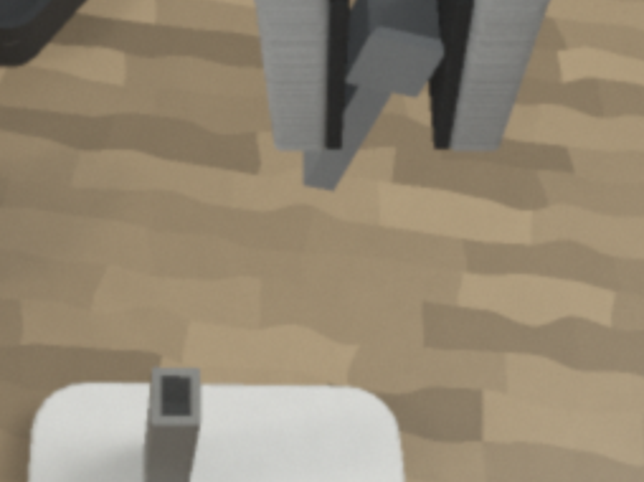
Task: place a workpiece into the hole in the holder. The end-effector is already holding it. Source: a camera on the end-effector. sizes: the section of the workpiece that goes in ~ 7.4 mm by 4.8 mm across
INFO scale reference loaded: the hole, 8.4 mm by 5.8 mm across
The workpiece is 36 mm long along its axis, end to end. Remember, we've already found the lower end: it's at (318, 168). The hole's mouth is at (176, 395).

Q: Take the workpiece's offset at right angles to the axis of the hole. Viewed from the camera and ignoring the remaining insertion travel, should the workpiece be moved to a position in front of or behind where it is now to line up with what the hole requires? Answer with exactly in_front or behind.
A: in_front
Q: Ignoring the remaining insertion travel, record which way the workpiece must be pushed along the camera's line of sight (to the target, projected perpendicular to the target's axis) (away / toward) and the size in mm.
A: Toward, 7.8 mm
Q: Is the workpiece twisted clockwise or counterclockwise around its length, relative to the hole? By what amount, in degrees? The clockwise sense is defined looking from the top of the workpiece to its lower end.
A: Clockwise, 3°
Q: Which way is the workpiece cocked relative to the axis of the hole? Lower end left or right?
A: Left
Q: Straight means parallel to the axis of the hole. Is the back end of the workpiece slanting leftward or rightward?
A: It slants rightward.
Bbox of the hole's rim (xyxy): [161, 375, 191, 416]
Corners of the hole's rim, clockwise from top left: (161, 375), (191, 376), (191, 416), (161, 415)
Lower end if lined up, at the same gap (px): (206, 188)
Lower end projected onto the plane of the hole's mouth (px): (263, 376)
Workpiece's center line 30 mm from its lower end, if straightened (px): (354, 33)
